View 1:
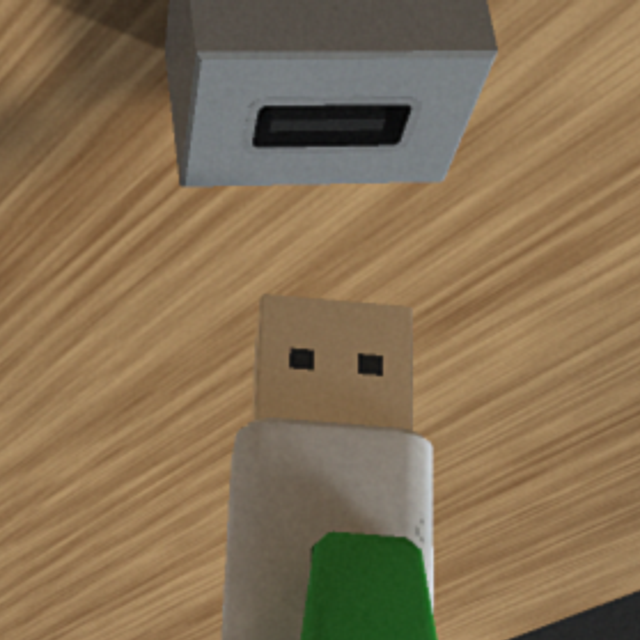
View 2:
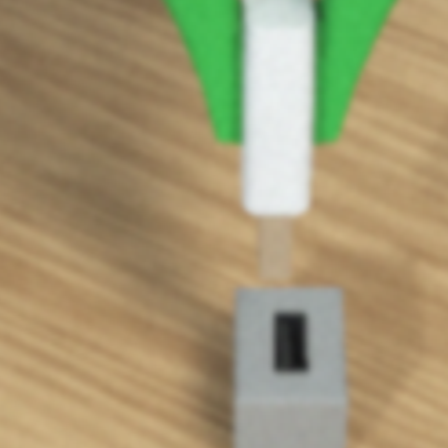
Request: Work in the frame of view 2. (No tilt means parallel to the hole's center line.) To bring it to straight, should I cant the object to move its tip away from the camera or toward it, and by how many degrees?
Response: Tip away from the camera, 9°
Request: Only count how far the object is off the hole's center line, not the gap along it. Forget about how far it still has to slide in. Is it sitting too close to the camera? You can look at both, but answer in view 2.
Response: No
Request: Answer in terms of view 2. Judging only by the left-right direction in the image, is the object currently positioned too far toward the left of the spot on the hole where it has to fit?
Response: Yes
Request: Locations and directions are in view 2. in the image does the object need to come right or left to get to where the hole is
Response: right
